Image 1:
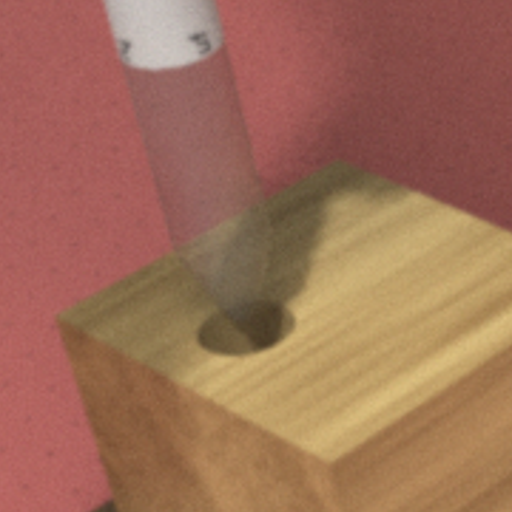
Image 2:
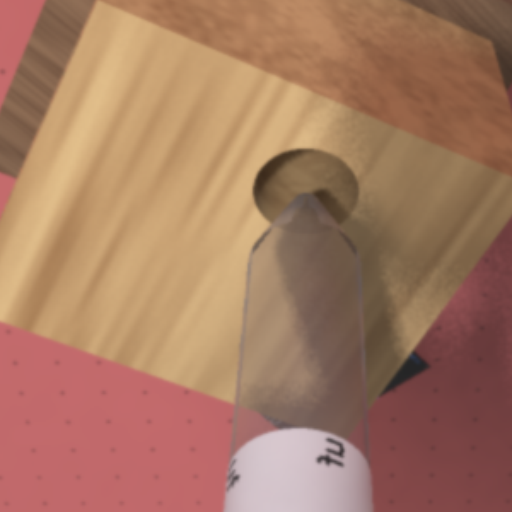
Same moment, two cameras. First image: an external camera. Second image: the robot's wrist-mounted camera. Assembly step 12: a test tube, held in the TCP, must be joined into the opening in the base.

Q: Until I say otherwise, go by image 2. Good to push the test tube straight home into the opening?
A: Yes. It's lined up and straight, so guide it straight in.
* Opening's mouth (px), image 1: (246, 328)
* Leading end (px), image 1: (242, 314)
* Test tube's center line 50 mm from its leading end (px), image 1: (166, 25)
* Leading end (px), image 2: (305, 203)
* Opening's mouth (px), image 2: (305, 192)
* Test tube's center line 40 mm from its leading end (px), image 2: (300, 424)
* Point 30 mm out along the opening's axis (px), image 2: (302, 341)
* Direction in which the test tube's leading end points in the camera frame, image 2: [0.01, -0.48, 0.88]
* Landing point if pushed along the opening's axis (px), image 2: (306, 191)
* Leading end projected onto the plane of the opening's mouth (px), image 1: (246, 328)
